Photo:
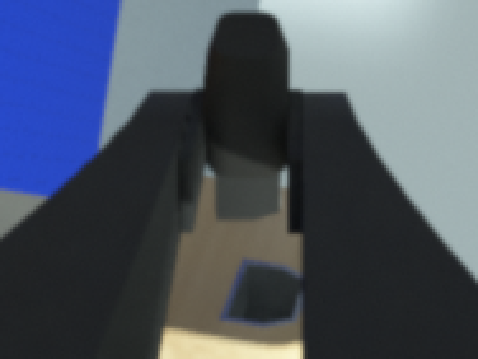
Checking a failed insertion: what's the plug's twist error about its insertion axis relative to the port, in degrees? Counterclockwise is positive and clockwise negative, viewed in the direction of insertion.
12.4°
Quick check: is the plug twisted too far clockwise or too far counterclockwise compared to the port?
counterclockwise
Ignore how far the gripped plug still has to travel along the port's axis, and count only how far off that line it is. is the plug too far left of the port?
yes
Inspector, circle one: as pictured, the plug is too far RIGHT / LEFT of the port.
Left
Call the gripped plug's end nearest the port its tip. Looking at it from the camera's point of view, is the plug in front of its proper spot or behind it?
behind
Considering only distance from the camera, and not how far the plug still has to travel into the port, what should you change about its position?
Move it closer to the camera
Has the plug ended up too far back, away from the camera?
Yes
